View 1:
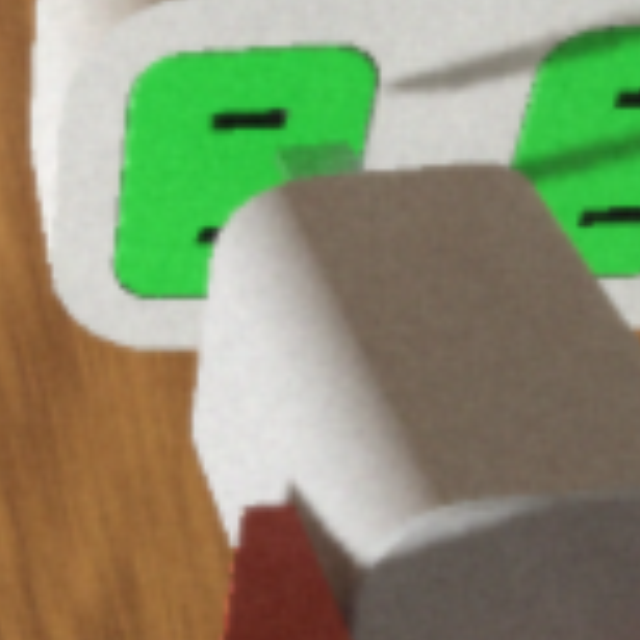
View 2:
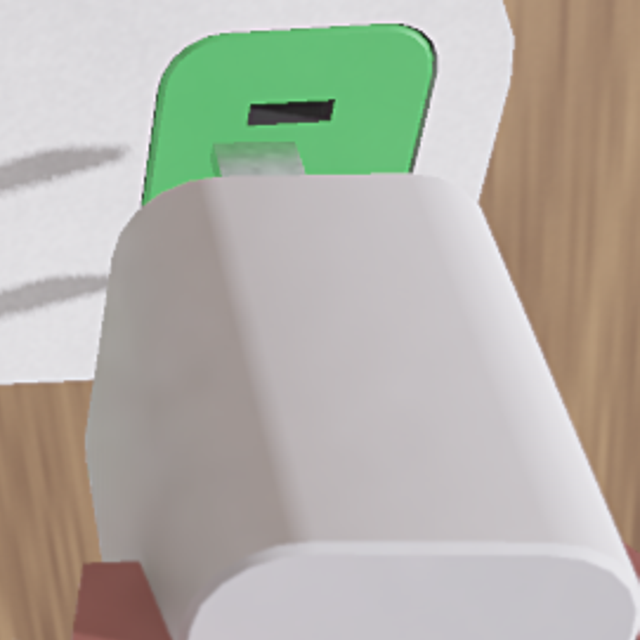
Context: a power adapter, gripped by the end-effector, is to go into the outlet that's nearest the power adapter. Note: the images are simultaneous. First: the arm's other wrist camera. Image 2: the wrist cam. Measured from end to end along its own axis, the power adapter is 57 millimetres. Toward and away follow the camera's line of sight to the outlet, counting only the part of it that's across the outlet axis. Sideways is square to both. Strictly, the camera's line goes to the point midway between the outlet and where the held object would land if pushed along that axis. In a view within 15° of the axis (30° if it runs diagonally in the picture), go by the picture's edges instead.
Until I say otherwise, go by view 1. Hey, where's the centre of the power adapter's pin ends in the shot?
[300, 210]
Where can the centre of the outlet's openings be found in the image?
[240, 179]
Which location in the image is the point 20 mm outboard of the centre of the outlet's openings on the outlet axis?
[280, 313]
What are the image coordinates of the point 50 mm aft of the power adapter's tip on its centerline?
[490, 591]
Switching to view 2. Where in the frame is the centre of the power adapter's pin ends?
[238, 215]
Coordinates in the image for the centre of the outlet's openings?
[277, 181]
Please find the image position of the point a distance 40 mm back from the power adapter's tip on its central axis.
[327, 543]
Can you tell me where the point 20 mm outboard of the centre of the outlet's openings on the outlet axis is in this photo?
[342, 314]
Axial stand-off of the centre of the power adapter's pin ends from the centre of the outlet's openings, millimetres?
5.2 mm
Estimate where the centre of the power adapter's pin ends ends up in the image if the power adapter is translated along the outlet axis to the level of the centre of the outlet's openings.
[223, 183]
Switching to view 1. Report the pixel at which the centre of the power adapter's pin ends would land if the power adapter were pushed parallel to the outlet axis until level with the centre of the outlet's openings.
[289, 177]
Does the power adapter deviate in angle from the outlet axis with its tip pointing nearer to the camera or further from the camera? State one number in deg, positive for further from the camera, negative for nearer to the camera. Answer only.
1
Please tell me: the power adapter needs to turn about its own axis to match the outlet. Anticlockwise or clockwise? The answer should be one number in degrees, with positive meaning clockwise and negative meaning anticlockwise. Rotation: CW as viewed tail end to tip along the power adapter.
0
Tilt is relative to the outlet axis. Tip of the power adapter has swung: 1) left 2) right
1
